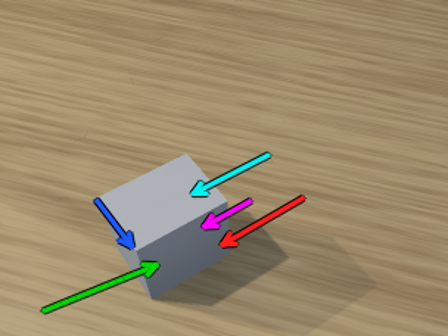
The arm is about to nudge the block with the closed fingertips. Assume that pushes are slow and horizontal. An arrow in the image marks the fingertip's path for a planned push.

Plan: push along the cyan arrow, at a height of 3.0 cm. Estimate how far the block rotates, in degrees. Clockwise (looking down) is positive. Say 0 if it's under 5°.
0
